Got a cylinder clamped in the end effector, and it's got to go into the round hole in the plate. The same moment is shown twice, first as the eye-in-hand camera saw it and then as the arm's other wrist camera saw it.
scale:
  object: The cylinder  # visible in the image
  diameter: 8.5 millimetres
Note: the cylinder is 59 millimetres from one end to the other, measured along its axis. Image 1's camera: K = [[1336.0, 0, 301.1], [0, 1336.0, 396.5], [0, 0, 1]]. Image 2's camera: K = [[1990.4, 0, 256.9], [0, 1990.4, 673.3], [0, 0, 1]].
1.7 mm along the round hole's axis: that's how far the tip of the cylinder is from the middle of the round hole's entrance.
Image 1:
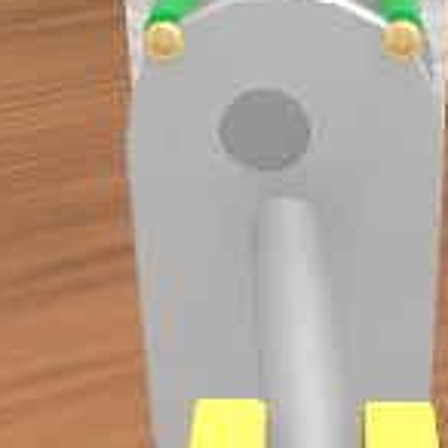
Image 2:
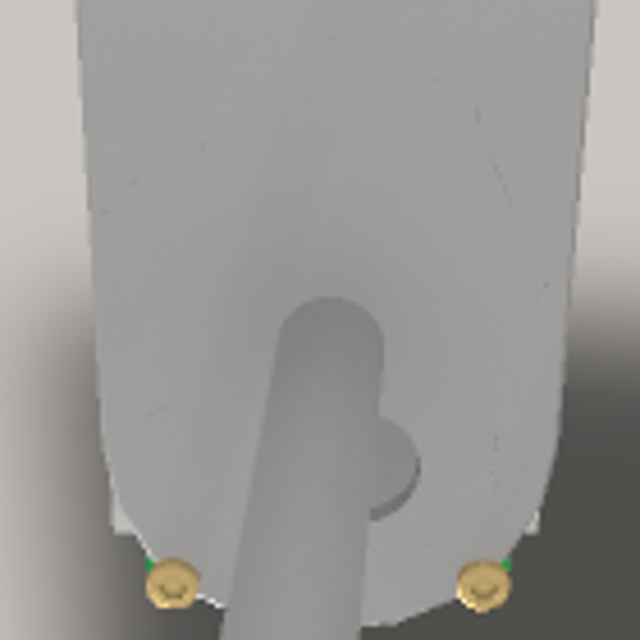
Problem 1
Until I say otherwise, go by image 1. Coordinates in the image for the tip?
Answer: (285, 229)
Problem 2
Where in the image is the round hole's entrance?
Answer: (264, 131)
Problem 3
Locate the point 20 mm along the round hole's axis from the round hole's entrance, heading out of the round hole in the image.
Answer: (256, 210)
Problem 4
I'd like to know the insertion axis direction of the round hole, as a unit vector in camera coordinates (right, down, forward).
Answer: [0.02, -0.57, 0.82]
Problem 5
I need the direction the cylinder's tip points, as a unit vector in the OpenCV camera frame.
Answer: [-0.05, -0.57, 0.82]
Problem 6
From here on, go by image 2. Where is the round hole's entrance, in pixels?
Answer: (356, 469)
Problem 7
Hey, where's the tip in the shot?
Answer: (330, 346)
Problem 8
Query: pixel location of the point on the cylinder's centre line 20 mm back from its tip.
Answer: (313, 470)
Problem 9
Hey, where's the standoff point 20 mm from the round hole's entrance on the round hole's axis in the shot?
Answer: (362, 600)
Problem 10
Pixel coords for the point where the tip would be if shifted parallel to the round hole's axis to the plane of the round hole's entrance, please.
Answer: (330, 337)
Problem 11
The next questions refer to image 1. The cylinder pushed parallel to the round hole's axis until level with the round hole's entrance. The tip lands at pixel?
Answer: (286, 223)
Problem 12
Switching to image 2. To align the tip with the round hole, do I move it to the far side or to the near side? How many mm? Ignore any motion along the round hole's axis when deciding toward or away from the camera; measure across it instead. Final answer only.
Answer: 12 mm to the far side
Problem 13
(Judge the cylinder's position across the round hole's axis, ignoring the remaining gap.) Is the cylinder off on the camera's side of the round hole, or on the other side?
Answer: the camera's side
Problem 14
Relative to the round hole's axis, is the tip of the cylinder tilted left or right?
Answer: right
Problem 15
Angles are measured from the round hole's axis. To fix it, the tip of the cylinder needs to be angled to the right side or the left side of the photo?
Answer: It needs to be angled to the left side.
